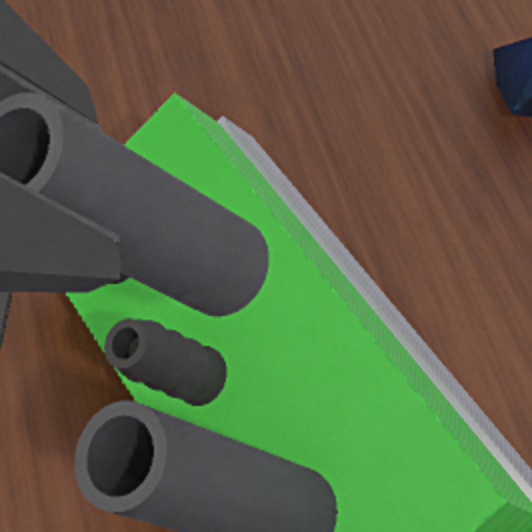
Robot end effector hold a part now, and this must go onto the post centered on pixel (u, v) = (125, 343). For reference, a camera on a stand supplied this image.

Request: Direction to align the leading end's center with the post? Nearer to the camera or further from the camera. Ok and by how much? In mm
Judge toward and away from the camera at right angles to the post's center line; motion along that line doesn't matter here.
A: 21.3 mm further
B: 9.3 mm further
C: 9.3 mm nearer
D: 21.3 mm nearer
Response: A
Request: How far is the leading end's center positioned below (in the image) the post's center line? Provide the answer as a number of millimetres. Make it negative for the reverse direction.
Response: -17.4
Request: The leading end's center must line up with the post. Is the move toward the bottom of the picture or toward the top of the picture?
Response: Down
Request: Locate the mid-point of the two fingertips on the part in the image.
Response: (95,190)
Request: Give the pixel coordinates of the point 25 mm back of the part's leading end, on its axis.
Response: (131,215)
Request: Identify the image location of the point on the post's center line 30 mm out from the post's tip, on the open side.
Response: (12,294)
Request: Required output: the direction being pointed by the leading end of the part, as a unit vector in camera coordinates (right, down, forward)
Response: [0.55, 0.34, 0.77]
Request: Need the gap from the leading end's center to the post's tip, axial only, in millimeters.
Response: 13.9
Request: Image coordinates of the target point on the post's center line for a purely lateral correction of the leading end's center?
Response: (76,321)
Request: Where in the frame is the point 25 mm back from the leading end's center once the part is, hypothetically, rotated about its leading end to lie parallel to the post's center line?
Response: (131,215)
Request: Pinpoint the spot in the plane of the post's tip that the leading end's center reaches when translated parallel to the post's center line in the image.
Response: (270,292)
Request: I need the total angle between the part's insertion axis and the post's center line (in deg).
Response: 0
